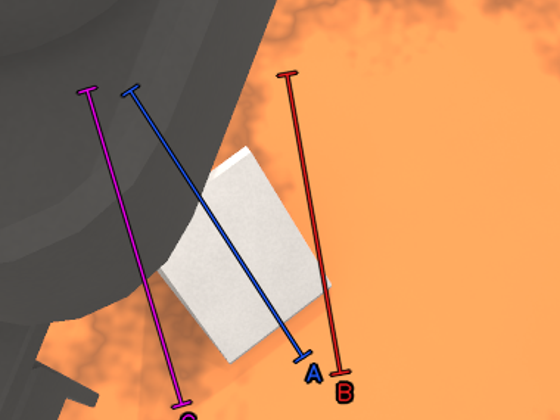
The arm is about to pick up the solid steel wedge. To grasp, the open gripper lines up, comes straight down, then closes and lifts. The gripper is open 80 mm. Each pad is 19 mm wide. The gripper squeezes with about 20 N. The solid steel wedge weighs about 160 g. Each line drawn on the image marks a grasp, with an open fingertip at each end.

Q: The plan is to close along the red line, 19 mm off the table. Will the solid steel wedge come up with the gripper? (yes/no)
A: no
